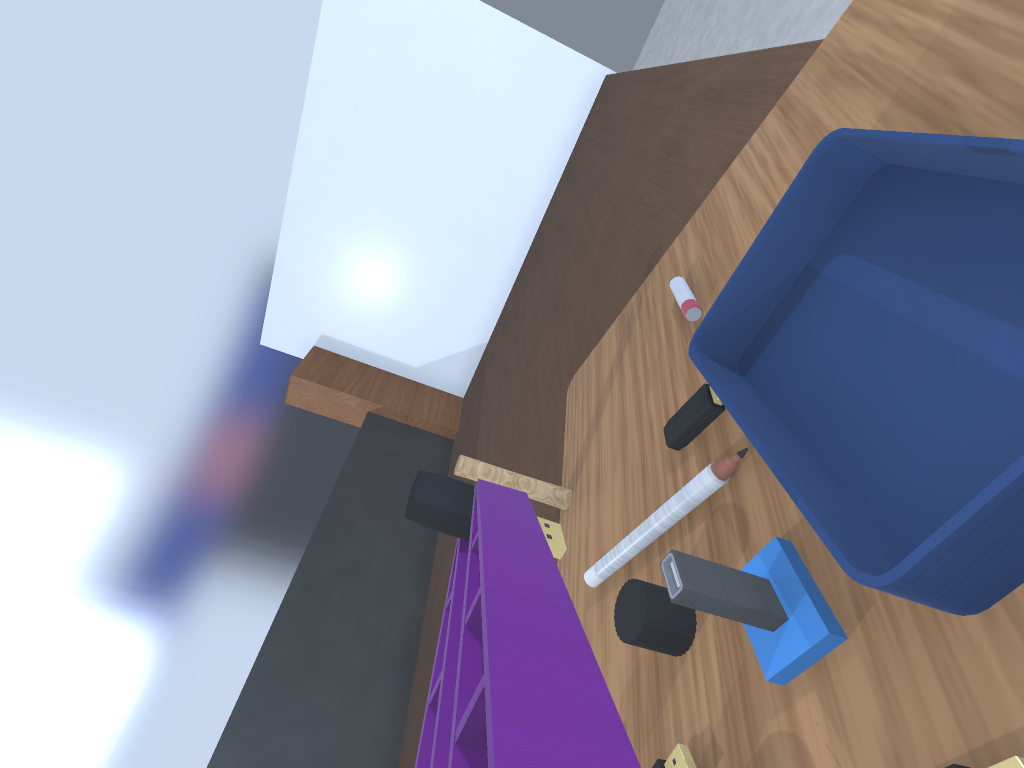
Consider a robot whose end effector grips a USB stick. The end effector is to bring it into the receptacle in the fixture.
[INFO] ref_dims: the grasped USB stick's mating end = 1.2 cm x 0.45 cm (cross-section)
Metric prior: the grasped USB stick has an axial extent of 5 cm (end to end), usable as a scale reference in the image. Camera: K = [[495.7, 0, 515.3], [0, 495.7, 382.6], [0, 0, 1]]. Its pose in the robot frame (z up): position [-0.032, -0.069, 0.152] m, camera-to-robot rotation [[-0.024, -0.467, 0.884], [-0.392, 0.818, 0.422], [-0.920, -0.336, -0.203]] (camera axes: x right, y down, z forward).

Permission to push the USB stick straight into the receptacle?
No. Twist the USB stick 10 degrees clockwise, as seen from its rear end. Then push it straight in.

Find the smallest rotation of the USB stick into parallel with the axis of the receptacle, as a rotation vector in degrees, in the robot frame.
[-2, 1, 0]

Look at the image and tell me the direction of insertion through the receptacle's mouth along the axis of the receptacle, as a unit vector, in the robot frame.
[0.00, 0.00, -1.00]
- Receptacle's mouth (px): (671, 575)
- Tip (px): (560, 541)
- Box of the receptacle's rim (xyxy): [662, 554, 681, 596]
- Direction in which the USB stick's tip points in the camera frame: [0.91, 0.36, 0.23]
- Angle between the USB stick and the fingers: 89 degrees
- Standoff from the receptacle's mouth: 41 mm
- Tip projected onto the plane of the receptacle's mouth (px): (671, 574)
